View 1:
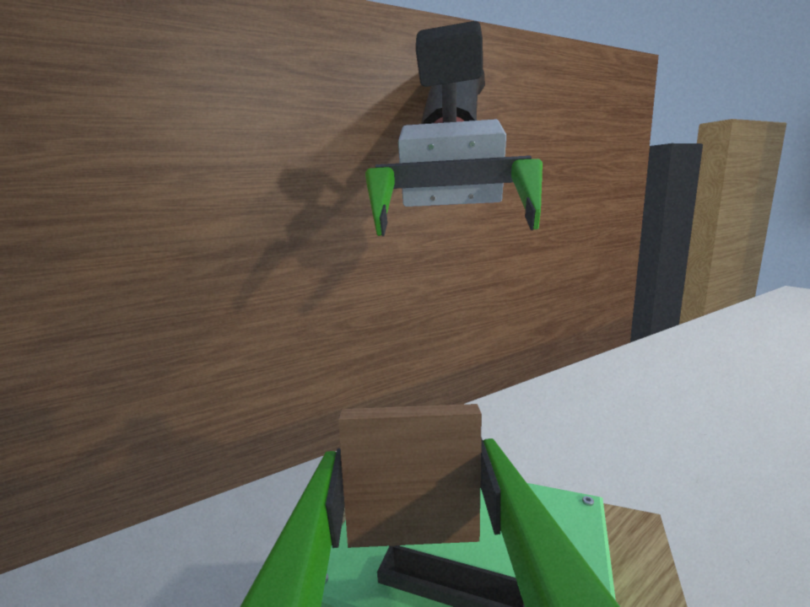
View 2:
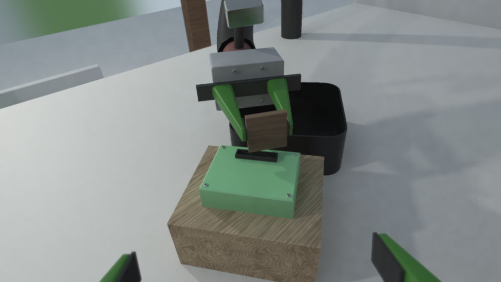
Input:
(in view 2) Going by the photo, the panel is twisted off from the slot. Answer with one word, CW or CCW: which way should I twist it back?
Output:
CW

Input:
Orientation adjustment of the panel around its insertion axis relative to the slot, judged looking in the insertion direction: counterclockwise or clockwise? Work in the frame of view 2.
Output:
clockwise

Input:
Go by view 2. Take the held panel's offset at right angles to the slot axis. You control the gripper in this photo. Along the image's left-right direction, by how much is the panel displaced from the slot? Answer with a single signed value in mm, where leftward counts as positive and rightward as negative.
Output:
-11.6 mm

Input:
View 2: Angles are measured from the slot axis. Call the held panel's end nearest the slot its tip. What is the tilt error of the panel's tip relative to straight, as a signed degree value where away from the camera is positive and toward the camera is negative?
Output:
+3°

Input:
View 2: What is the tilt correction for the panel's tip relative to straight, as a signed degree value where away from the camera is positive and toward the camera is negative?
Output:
-3°

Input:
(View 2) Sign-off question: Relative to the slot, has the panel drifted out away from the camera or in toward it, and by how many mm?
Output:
In toward the camera, 3.1 mm

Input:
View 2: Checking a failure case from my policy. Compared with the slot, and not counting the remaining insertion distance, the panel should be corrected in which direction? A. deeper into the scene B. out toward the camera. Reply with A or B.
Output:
A
